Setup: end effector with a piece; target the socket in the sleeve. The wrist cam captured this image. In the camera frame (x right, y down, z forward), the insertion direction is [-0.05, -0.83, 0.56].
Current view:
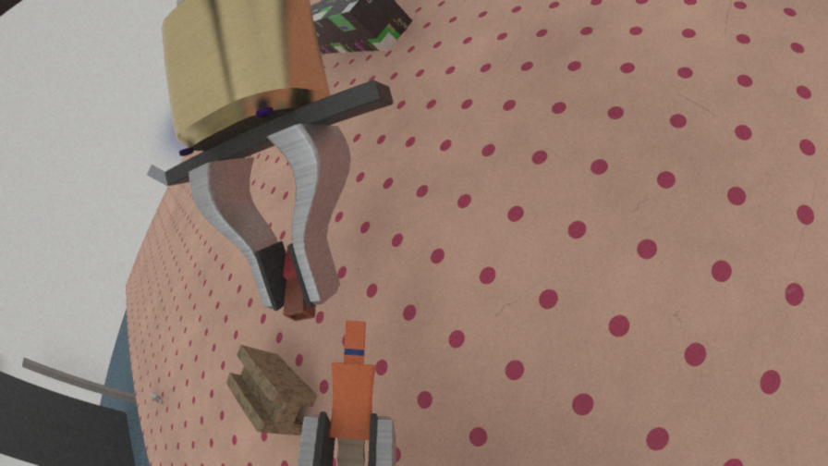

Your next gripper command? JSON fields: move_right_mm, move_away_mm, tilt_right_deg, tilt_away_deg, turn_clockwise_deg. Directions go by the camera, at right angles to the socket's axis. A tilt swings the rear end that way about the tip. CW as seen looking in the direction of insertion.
{"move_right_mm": -17.0, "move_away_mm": 17.1, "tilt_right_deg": 1, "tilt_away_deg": -16, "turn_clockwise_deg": -25}
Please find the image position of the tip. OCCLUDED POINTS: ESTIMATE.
(355, 321)
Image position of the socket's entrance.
(298, 316)
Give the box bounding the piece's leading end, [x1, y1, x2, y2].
[345, 320, 366, 322]
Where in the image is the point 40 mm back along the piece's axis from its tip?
(351, 462)
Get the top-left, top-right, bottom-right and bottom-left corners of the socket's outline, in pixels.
(288, 316), (302, 313), (309, 317), (295, 320)
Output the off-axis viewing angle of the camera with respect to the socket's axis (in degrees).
69 degrees
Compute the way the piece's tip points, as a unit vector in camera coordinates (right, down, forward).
[0.03, -0.95, 0.31]
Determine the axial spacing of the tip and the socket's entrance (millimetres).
6.6 mm
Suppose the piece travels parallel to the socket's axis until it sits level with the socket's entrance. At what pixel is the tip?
(356, 299)
